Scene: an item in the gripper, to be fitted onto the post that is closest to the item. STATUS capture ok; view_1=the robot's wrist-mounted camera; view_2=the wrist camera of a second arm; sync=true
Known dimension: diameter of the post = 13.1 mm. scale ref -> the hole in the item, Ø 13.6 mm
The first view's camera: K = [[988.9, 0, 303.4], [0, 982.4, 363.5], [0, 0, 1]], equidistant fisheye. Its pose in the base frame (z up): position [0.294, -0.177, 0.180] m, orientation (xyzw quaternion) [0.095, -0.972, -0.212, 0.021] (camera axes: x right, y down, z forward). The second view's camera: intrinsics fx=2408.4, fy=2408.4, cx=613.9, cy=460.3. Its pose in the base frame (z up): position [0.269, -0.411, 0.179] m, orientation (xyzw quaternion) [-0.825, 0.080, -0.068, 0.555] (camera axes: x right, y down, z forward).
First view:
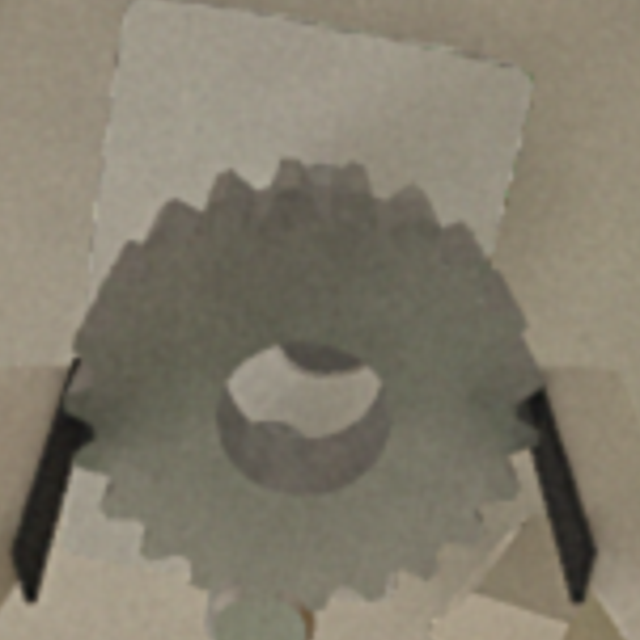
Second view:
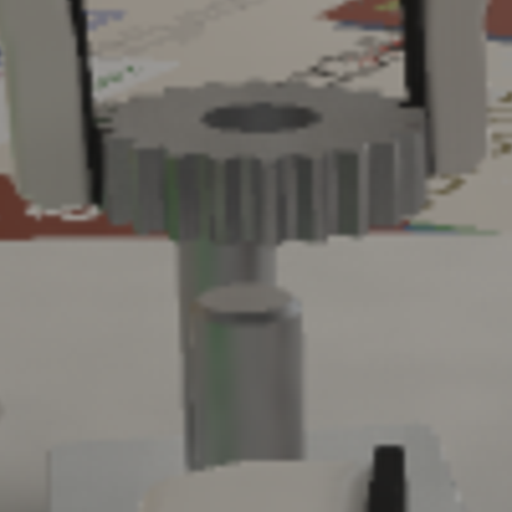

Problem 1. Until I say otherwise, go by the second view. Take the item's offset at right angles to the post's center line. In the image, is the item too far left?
No
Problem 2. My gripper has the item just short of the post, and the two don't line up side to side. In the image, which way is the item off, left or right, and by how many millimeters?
Right, 2.4 mm
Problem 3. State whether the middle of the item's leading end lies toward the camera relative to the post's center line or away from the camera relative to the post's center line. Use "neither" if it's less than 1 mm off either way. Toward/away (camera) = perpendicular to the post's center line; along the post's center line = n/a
neither
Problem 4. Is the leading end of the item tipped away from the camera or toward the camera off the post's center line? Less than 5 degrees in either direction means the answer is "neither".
neither
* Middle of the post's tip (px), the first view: [328, 323]
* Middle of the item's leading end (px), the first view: [303, 370]
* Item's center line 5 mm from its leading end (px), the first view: [303, 396]
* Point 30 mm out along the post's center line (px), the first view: [338, 485]
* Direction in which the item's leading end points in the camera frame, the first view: [0.00, -0.42, 0.91]
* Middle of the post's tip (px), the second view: [245, 298]
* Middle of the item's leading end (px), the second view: [263, 199]
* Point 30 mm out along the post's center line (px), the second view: [236, 42]
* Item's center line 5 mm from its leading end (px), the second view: [262, 157]
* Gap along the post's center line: 11.8 mm
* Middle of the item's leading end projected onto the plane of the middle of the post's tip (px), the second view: [266, 297]
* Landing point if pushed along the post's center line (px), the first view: [303, 319]
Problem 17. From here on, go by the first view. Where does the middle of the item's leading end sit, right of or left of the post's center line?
Left
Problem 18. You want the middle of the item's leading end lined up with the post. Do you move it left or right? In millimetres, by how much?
Right, 2.4 mm
